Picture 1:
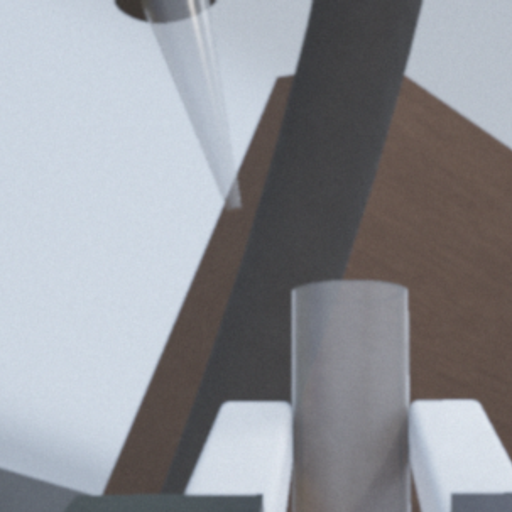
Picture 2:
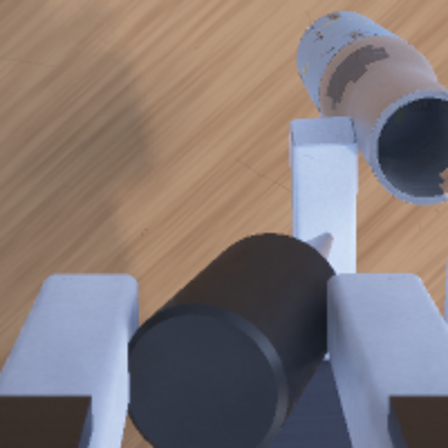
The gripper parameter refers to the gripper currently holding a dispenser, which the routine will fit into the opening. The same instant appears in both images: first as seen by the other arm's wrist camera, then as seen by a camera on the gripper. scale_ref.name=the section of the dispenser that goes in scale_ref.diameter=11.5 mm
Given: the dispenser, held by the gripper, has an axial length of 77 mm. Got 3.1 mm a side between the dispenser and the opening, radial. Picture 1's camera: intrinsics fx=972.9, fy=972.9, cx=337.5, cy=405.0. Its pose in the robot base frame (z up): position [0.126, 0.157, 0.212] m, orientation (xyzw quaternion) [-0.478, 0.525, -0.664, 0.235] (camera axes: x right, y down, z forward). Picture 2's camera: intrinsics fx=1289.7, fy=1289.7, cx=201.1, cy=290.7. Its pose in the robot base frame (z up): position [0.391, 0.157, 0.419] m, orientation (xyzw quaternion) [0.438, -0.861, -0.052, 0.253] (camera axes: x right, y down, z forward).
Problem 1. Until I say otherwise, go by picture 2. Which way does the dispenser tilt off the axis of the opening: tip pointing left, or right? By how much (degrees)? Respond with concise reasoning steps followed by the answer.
Tip at [326, 238]
50 mm back along its center line: [256, 322]
If it were straight, that would be at [358, 327]
The difference has a component of 100.4 px left
At about 7.49 px/mm, that's 100.4 / 7.49 = 13.4 mm
Its rear end leans asin(13.4 / 50) = 16° that way, so its tip points right
=> 16° right
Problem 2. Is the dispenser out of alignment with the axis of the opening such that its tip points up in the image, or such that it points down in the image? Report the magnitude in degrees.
0°
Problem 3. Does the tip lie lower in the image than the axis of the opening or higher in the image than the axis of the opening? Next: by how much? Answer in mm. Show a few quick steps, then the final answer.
Tip at [326, 238], opening at [427, 148]
Gap along the axis ≈ 11.4 mm
Pushed straight in, it lands at [321, 223]
Its miss has a component of 75.7 px down in the image
Scale that way ≈ 5.56 px/mm
Offset = 75.7 / 5.56 = 13.6 mm
=> 13.6 mm lower
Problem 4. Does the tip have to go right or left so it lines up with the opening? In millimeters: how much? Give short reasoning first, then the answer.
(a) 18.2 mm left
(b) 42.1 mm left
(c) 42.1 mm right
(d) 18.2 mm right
Tip at [326, 238], opening at [427, 148]
Gap along the axis ≈ 11.4 mm
Pushed straight in, it lands at [321, 223]
Its miss has a component of 103.1 px left
Scale that way ≈ 5.65 px/mm
Offset = 103.1 / 5.65 = 18.2 mm
=> d
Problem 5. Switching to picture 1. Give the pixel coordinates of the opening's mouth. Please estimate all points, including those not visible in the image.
[349, 292]
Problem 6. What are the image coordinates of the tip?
[234, 210]
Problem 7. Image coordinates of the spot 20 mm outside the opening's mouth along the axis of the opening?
[348, 182]
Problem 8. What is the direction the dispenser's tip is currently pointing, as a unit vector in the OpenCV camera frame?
[0.27, 0.96, -0.10]
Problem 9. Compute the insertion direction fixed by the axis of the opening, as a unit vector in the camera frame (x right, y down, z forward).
[0.01, 1.00, -0.09]
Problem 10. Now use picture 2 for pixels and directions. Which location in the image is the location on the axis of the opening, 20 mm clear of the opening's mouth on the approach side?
[447, 169]
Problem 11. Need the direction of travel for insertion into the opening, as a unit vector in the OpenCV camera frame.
[0.01, -0.27, 0.96]
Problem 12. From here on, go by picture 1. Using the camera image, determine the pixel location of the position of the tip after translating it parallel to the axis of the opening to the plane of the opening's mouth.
[234, 278]
